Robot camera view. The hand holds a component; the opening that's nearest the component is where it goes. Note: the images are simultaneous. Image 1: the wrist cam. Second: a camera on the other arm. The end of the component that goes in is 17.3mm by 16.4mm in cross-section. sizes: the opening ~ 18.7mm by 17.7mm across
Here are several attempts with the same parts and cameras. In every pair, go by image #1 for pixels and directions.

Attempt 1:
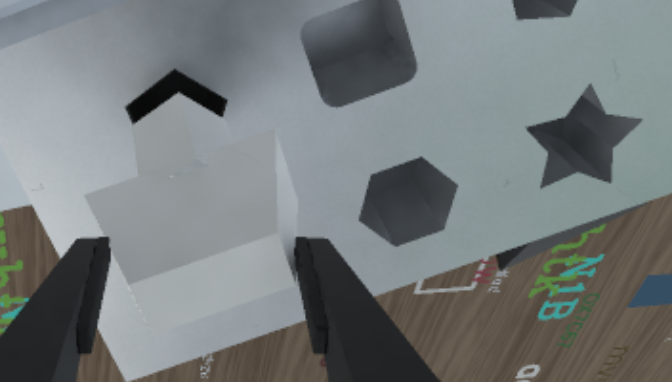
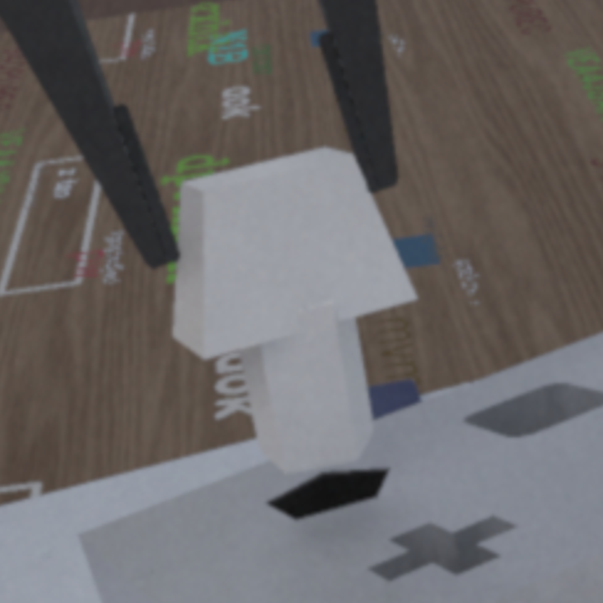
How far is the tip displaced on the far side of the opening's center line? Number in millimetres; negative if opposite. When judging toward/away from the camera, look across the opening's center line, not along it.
0.0
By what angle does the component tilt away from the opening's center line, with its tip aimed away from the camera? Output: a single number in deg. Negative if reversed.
-4.4
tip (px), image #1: (178, 133)

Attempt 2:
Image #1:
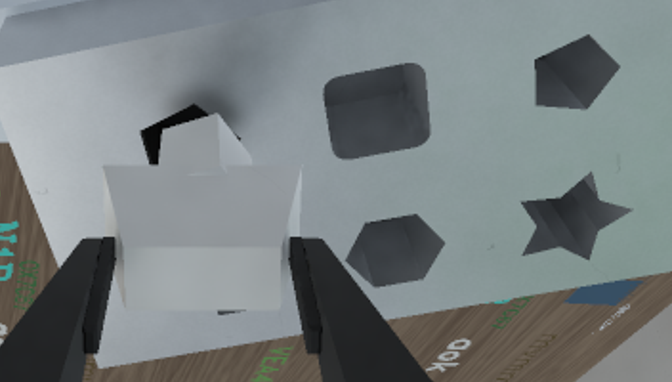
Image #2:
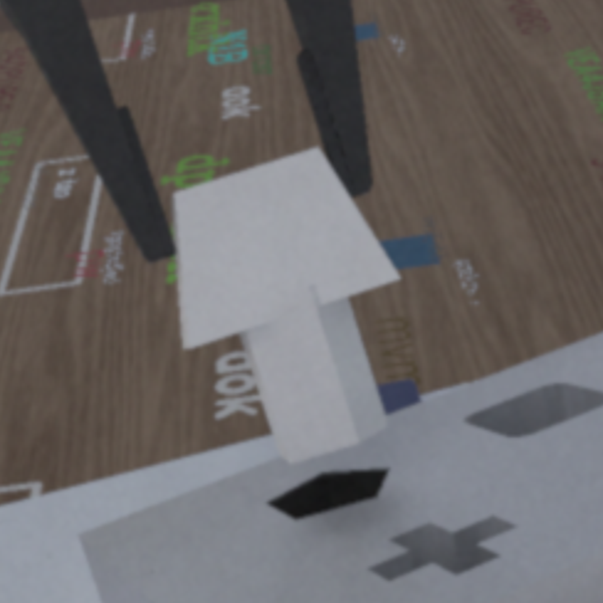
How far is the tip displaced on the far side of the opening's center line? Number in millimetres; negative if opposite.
-2.7
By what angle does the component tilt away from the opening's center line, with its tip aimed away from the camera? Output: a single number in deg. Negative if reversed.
10.8
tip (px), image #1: (202, 154)

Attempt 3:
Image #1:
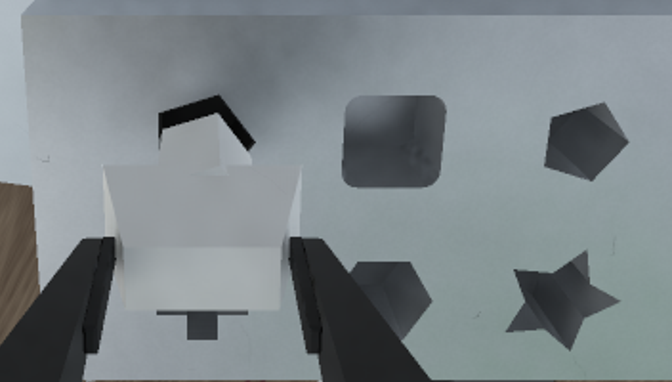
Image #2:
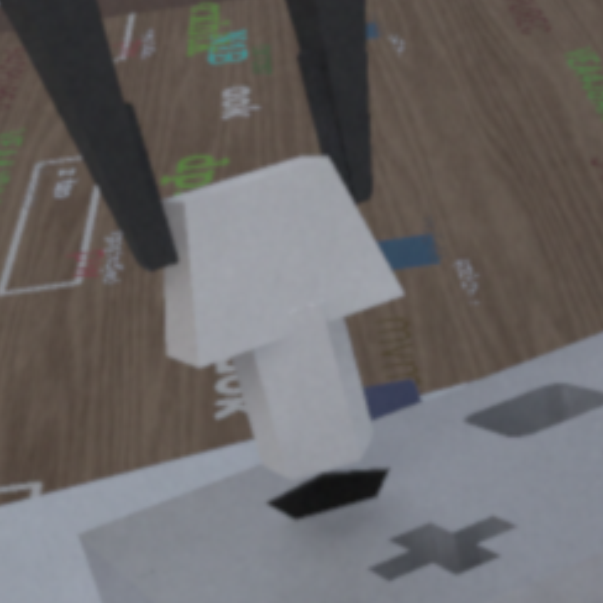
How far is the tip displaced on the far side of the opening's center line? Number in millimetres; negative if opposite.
0.0
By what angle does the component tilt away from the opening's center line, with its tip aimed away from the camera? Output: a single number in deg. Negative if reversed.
0.0
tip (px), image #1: (202, 154)

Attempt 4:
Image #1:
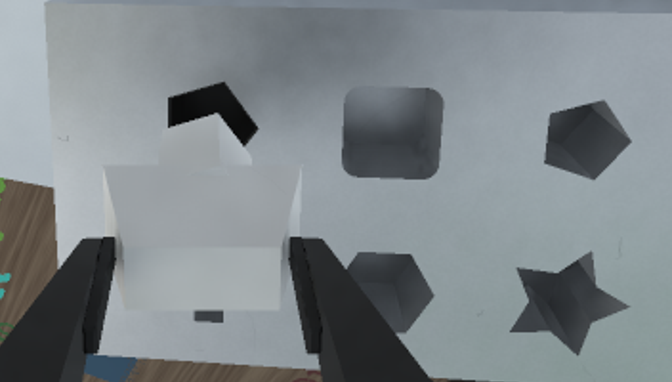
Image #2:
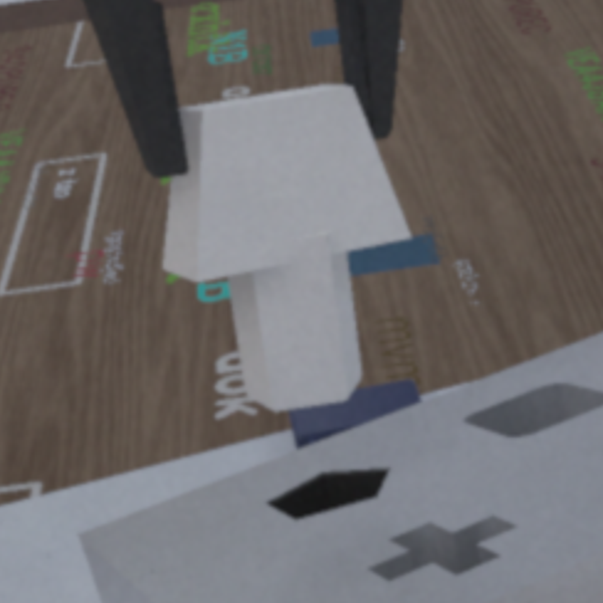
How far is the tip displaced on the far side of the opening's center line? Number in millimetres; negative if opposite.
-0.1
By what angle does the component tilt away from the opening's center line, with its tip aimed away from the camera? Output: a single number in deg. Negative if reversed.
-1.2
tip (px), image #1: (202, 154)

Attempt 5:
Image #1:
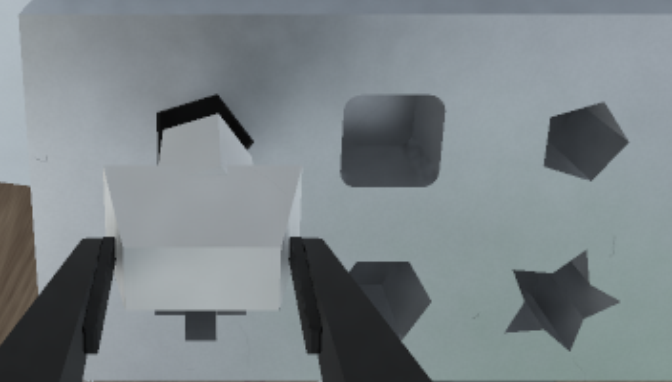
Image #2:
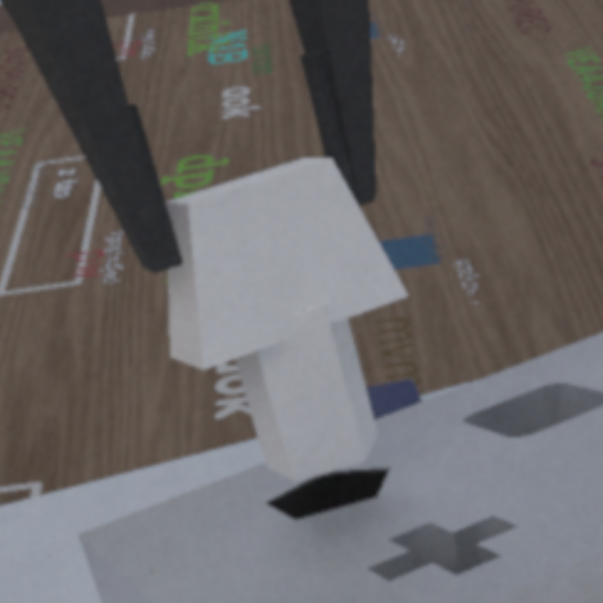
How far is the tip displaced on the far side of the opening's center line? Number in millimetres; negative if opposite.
0.3
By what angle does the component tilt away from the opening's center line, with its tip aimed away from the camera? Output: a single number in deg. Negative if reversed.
0.1
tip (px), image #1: (203, 154)
